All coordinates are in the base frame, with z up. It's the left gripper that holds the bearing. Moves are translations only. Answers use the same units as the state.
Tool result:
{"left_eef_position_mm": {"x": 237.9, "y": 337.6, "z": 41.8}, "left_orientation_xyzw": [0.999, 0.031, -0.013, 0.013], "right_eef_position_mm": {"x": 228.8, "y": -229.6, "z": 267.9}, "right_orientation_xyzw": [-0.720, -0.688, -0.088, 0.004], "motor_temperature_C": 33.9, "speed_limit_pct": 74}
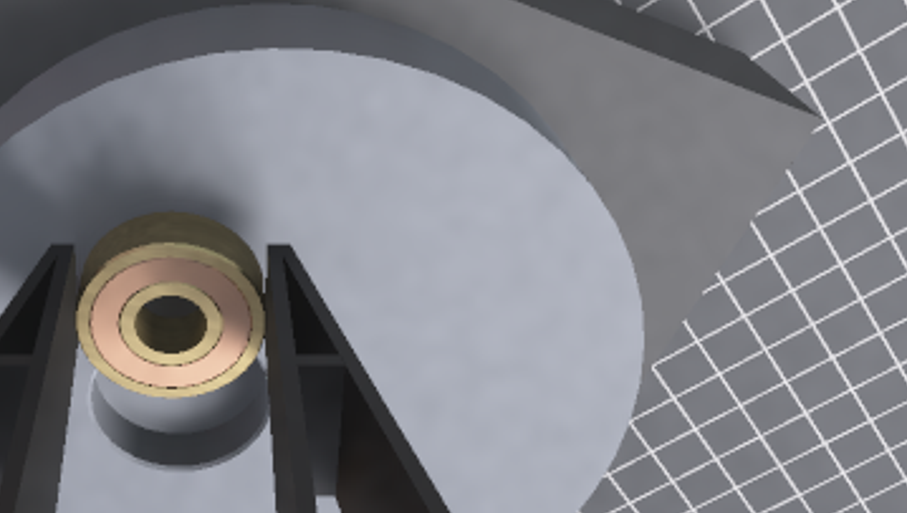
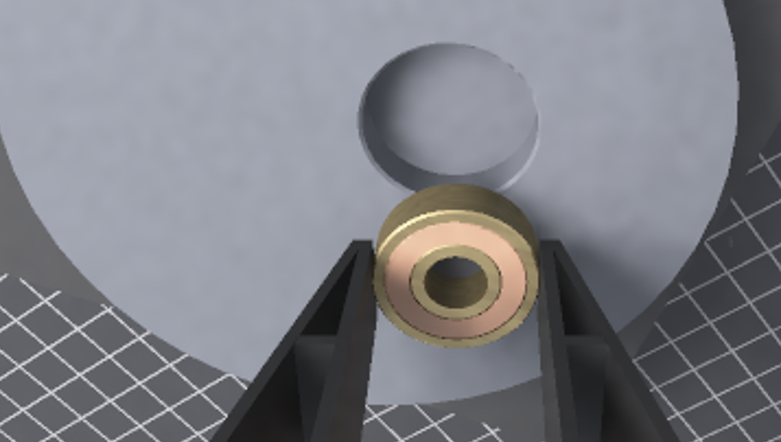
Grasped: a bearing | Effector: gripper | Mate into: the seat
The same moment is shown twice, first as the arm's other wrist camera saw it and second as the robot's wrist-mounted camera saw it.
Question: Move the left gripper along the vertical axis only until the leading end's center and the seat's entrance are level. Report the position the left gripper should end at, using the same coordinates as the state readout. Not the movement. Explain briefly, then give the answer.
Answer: Now at {"x": 237.9, "y": 337.6, "z": 41.8}
Move by {"x": 0.0, "y": 0.0, "z": -2.1}
x: 237.9 + 0.0 = 237.9
y: 337.6 + 0.0 = 337.6
z: 41.8 - 2.1 = 39.7
Final answer: {"x": 237.9, "y": 337.6, "z": 39.7}

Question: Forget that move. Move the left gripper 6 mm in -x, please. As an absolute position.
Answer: {"x": 231.9, "y": 337.6, "z": 41.8}
